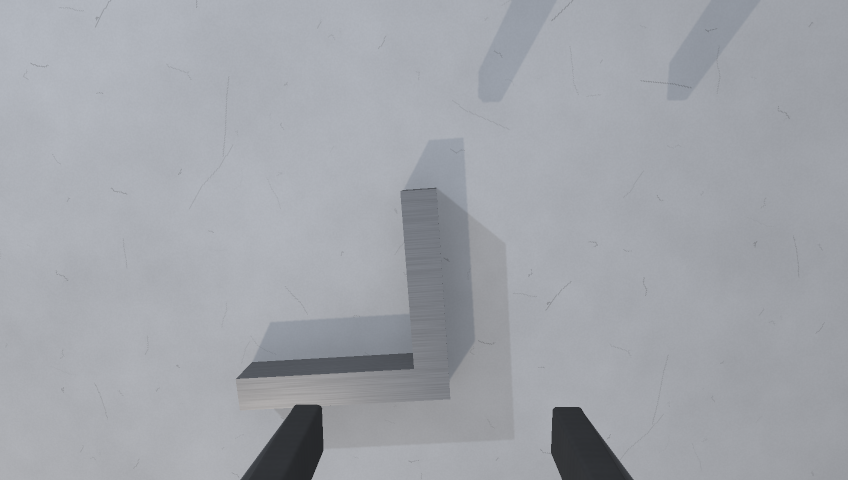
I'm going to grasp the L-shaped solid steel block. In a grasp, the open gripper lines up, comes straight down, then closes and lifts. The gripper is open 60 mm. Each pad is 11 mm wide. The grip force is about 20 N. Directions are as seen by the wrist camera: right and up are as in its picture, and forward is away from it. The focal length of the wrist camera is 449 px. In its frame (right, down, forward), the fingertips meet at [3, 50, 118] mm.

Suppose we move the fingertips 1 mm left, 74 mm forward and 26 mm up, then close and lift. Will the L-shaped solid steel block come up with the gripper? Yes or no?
Yes

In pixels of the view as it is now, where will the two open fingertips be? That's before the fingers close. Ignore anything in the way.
[359, 296] and [499, 296]

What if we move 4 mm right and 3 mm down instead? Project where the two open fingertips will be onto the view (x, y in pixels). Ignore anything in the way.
[338, 438] and [566, 440]

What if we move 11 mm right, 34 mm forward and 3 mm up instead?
[378, 378] and [555, 380]
